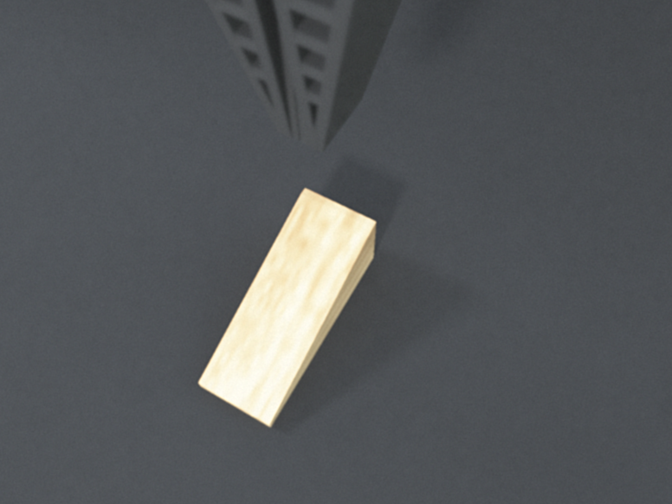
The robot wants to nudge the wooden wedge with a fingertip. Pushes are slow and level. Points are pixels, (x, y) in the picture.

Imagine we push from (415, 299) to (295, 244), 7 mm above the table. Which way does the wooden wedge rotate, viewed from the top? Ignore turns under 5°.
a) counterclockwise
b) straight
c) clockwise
a
